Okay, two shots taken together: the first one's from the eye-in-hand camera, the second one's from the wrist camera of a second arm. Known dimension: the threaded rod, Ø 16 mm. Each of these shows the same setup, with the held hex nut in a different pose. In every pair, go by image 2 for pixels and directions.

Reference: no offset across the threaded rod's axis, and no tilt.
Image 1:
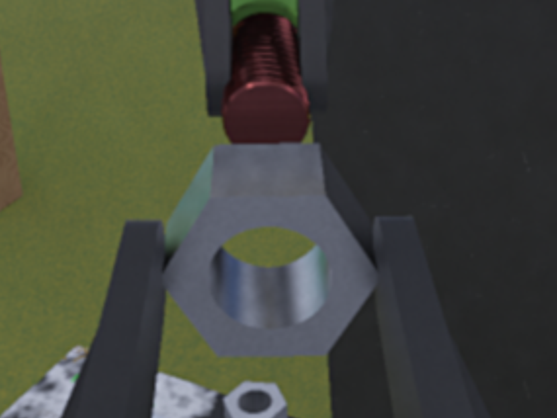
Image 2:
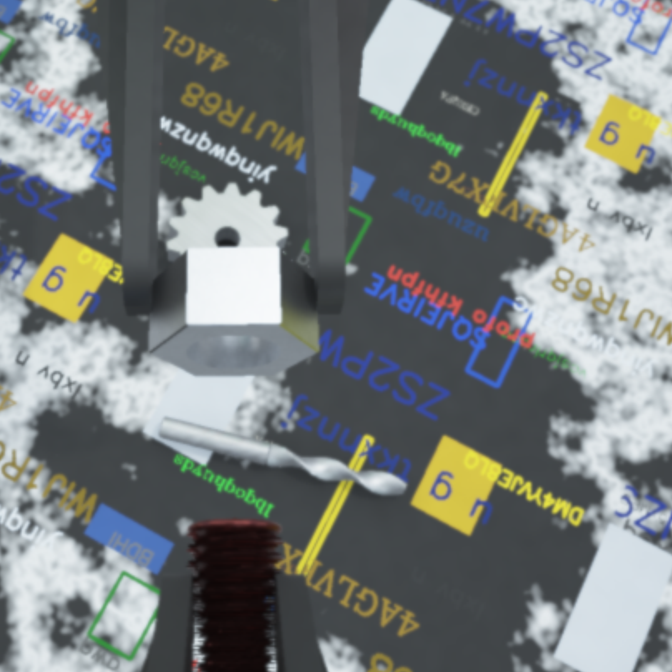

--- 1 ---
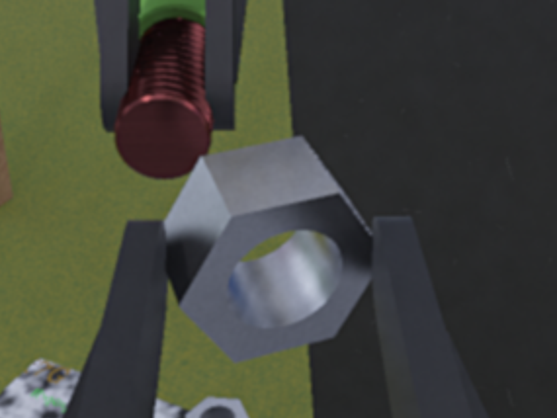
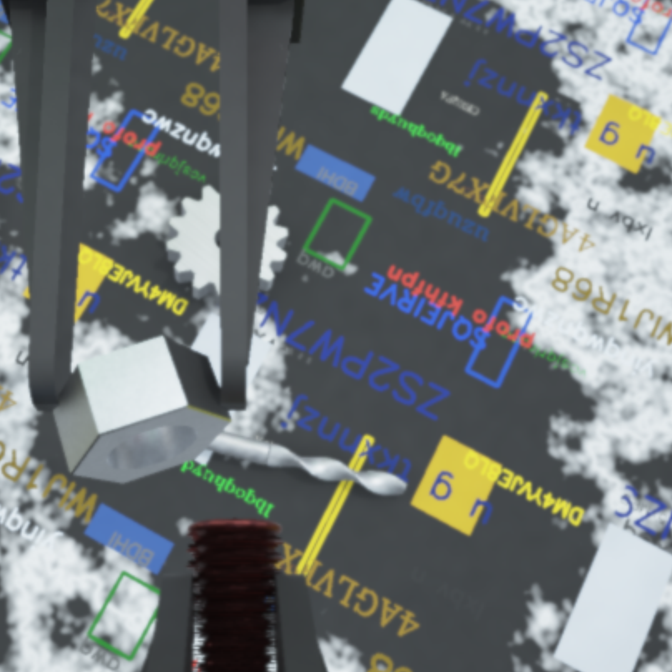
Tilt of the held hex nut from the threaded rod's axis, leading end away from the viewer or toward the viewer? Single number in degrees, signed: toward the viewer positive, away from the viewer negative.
+7.3

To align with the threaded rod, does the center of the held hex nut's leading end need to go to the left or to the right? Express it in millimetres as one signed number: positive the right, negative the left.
+14

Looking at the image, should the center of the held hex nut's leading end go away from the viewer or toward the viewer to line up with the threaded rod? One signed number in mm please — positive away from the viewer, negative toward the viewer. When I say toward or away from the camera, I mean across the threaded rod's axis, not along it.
-6
